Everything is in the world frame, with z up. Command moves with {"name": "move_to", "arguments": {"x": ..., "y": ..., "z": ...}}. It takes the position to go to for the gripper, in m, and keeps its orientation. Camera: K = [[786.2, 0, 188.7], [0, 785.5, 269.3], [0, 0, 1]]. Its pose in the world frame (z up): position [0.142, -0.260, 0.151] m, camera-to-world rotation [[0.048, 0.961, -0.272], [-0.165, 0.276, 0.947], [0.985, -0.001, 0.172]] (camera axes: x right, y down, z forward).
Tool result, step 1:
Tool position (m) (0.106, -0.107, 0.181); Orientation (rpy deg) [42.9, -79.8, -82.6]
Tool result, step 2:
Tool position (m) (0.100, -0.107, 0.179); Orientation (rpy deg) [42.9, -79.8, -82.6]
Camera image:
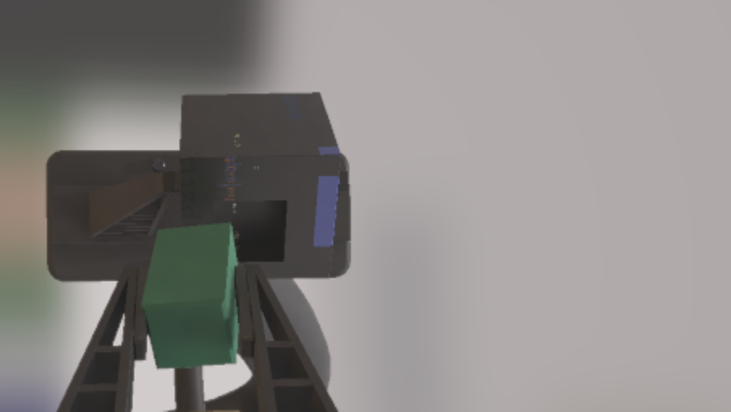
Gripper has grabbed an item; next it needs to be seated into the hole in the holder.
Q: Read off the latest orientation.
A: [42.9, -79.8, -82.6]
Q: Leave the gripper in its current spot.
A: {"name": "move_to", "arguments": {"x": 0.100, "y": -0.107, "z": 0.179}}
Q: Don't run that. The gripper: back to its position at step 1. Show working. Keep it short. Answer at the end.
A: Now at (0.100, -0.107, 0.179)
Move by (0.006, 0.000, 0.002)
x: 0.100 + 0.006 = 0.106
y: -0.107 + 0.000 = -0.107
z: 0.179 + 0.002 = 0.181
=> {"name": "move_to", "arguments": {"x": 0.106, "y": -0.107, "z": 0.181}}
